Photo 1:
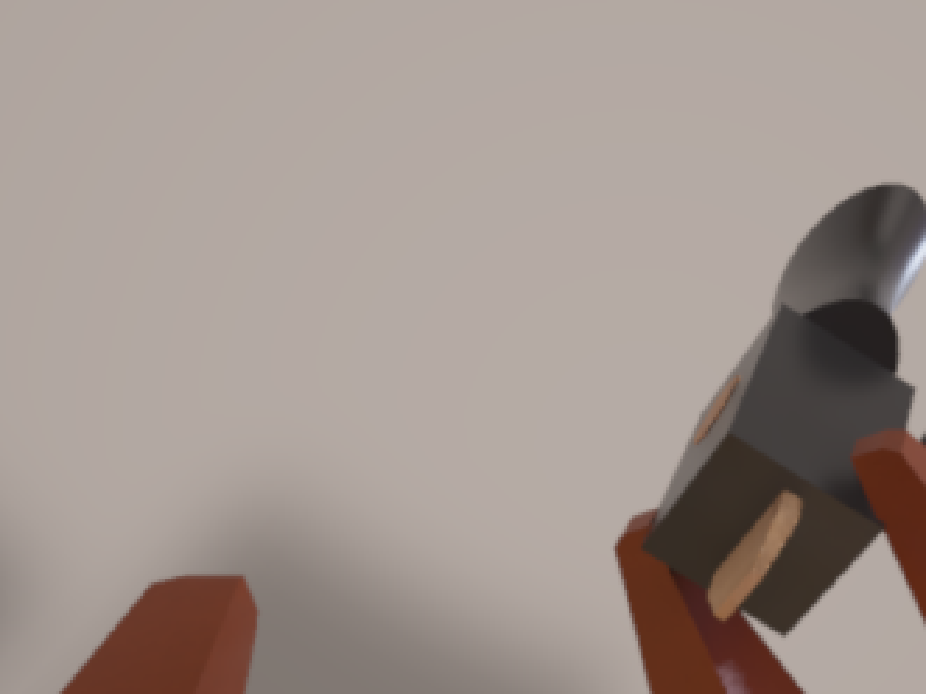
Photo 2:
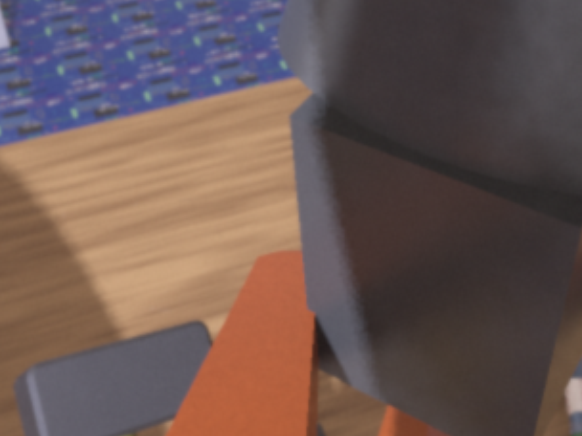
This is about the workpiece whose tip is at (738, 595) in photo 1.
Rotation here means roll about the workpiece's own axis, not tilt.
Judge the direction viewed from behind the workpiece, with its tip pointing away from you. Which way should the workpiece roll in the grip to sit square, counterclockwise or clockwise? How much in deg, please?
30° counterclockwise
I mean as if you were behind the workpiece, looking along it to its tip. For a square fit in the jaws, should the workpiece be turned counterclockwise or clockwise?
Counterclockwise
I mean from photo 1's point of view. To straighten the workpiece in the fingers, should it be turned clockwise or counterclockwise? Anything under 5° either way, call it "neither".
Clockwise
